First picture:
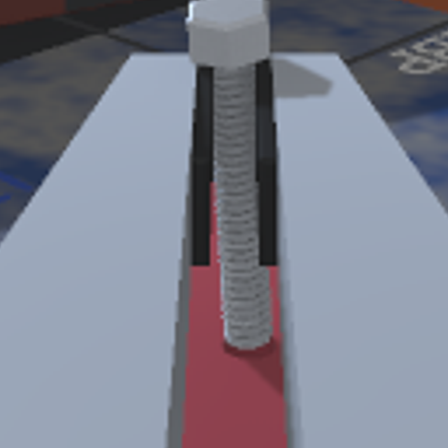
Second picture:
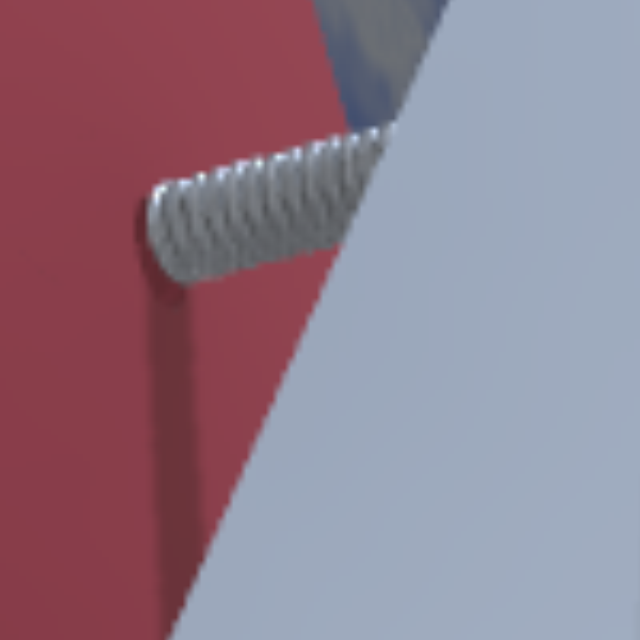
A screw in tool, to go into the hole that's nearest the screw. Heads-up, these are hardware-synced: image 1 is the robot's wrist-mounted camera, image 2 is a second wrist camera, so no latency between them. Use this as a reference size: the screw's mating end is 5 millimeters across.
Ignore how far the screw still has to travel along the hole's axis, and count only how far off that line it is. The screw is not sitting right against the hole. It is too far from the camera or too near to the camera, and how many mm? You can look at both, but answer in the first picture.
Too far from the camera, by 1.1 mm.

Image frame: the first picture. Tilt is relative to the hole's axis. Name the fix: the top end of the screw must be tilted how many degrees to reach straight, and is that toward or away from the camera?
5 degrees away from the camera

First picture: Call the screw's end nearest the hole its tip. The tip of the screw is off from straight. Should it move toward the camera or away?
toward

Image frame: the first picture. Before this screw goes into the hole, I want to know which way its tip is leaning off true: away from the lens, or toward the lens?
Away from the lens

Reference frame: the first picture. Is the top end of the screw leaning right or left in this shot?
Left.
